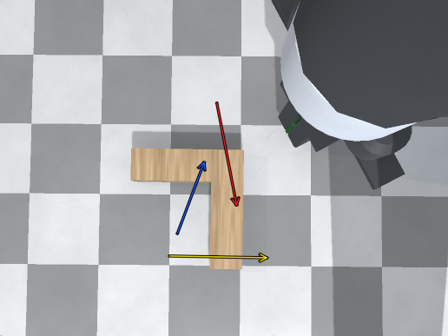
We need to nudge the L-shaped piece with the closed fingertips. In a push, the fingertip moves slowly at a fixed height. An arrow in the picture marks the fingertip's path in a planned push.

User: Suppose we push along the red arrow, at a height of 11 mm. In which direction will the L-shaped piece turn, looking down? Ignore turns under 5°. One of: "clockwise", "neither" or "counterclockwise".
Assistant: clockwise
